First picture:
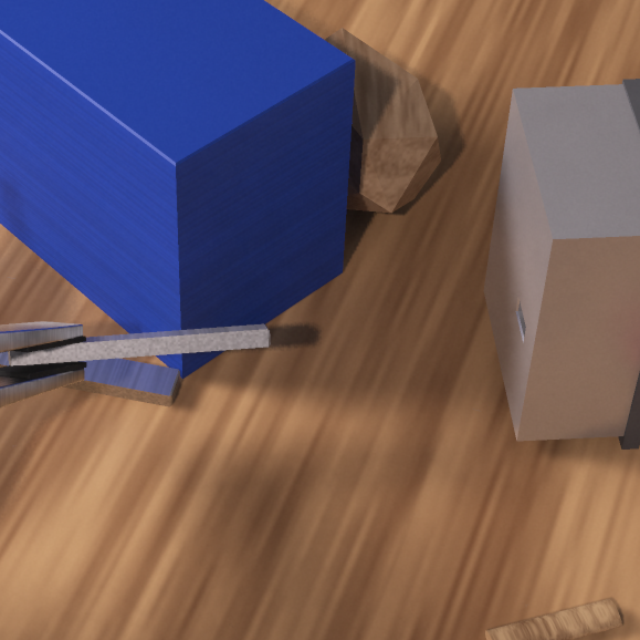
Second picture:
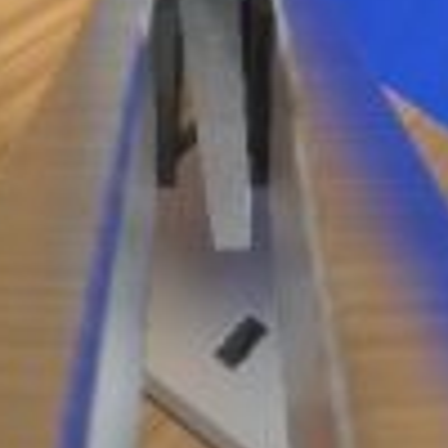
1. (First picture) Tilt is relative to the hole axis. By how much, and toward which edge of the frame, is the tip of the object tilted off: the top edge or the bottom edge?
2° toward the top edge

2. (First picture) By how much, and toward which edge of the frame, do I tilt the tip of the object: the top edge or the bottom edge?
2° toward the bottom edge

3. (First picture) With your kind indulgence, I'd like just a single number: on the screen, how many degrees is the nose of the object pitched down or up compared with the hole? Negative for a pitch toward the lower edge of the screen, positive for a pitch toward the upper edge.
+2°

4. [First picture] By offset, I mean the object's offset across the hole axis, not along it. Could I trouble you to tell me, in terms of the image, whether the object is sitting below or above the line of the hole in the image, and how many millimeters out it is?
Below, 1 mm
